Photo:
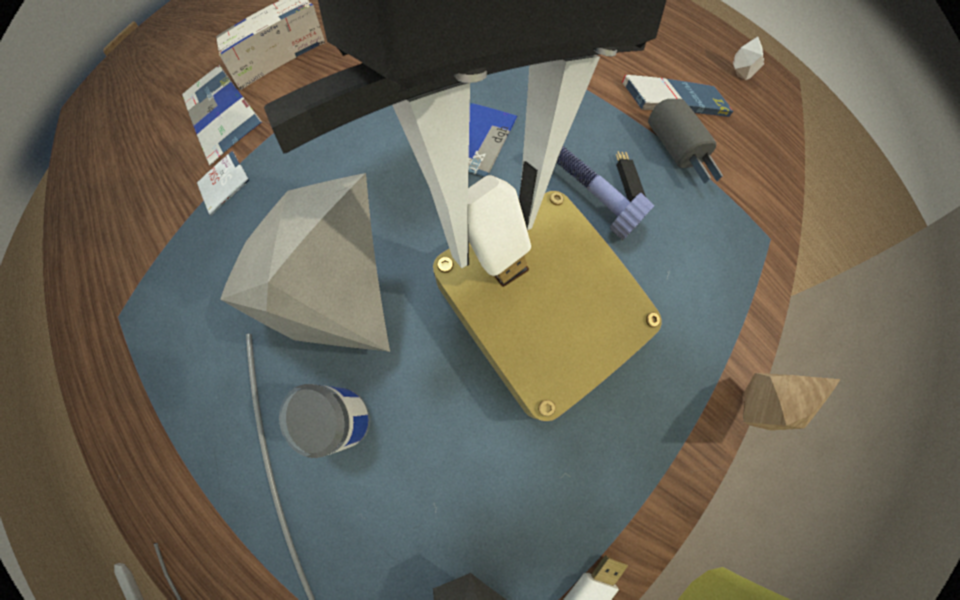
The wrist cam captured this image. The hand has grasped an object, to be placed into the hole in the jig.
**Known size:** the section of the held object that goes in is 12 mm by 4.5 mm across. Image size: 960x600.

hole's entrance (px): [511, 272]
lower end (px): [512, 271]
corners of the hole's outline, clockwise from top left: [495, 275], [520, 260], [527, 269], [502, 285]
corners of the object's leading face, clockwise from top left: [497, 276], [520, 258], [527, 265], [503, 284]
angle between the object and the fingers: 17°
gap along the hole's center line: 1.7 mm
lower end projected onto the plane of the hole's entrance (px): [512, 272]
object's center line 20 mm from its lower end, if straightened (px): [519, 249]

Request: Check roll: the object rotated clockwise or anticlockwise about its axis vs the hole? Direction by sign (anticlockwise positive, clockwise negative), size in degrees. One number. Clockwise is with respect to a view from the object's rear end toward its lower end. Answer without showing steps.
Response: +1

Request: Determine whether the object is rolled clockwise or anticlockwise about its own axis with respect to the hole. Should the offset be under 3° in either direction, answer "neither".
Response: neither

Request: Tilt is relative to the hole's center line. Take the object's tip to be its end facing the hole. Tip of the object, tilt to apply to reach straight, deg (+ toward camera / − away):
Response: -2°

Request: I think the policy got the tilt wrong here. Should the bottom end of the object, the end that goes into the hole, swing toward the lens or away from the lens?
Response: away

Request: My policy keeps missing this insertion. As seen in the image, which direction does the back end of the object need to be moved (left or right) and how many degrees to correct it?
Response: Right, 19 degrees
